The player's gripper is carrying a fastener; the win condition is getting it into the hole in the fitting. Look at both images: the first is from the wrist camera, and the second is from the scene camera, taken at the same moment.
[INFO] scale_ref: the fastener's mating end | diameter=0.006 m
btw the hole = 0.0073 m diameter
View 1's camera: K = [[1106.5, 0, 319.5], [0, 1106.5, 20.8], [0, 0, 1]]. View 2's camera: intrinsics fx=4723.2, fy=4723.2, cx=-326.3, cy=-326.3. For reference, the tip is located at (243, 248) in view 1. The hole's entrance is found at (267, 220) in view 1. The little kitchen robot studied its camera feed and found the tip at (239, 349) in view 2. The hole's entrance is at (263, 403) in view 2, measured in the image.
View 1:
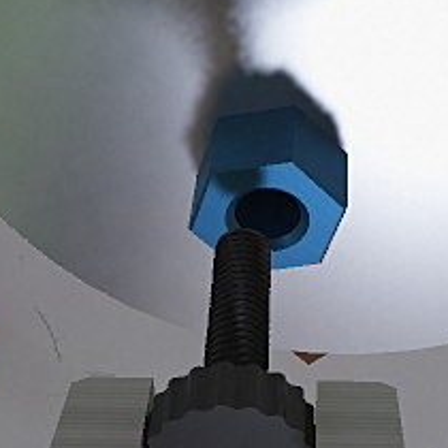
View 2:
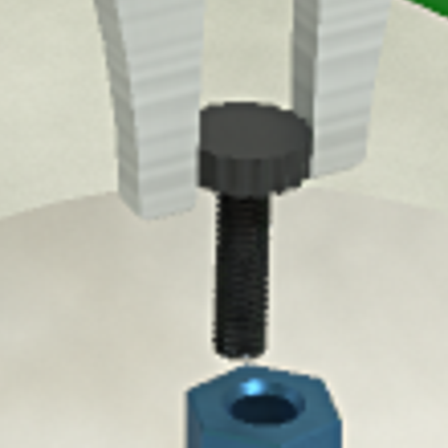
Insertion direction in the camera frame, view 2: [0.03, 0.92, 0.39]
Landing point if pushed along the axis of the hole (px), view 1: (247, 206)
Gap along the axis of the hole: 6.4 mm
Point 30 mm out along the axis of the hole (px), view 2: (268, 161)
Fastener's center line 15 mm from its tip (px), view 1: (236, 359)
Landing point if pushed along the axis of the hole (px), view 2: (238, 399)
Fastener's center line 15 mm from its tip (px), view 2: (243, 226)
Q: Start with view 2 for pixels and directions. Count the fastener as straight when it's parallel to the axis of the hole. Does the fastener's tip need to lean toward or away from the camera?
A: It needs to lean away from the camera.
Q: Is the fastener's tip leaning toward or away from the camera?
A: It's leaning toward the camera.
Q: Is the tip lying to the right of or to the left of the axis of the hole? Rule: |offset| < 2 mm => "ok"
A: Left
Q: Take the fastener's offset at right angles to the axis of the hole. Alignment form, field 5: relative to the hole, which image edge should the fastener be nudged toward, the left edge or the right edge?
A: Right edge
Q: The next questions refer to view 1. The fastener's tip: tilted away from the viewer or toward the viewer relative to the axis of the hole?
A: Away
